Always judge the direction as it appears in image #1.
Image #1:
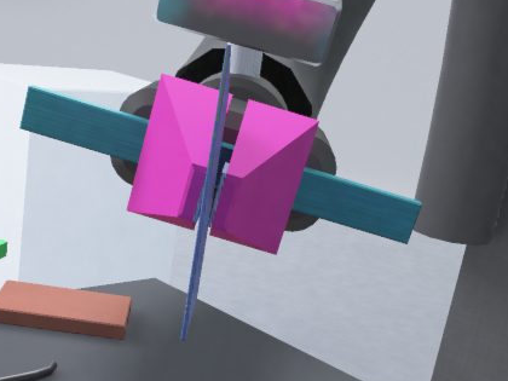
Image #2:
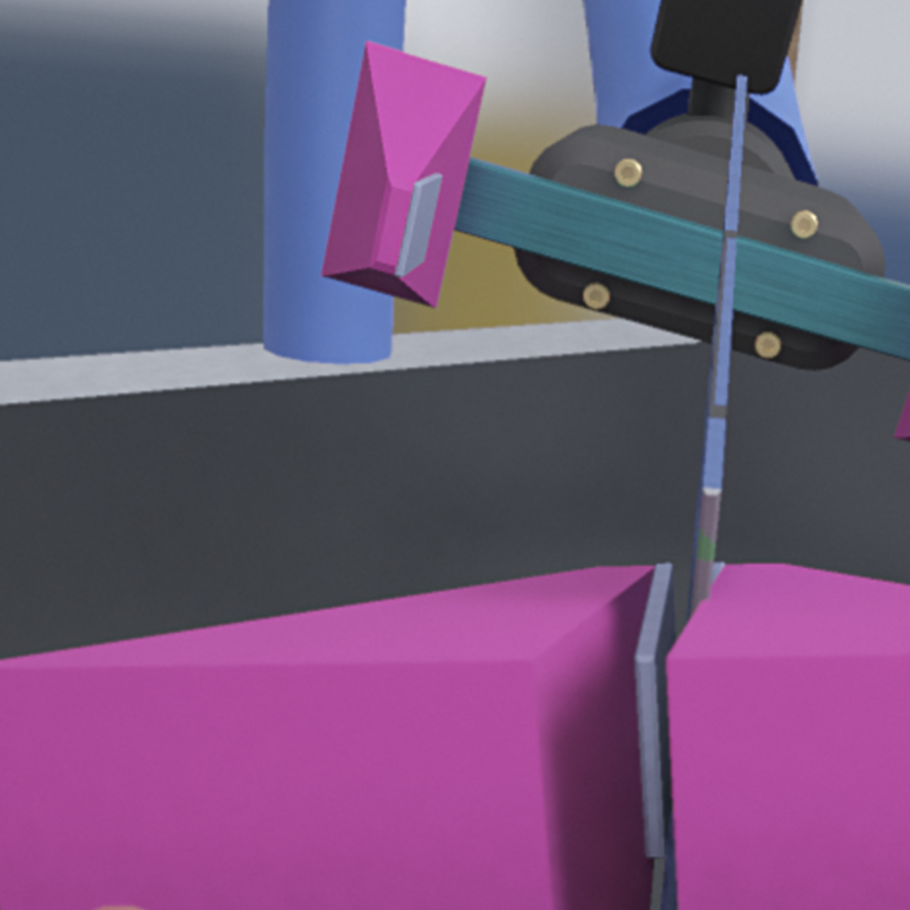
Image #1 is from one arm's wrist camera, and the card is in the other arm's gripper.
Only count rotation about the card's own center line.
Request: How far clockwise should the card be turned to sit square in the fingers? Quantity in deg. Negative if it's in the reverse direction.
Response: +7
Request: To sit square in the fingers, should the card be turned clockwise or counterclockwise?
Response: Clockwise
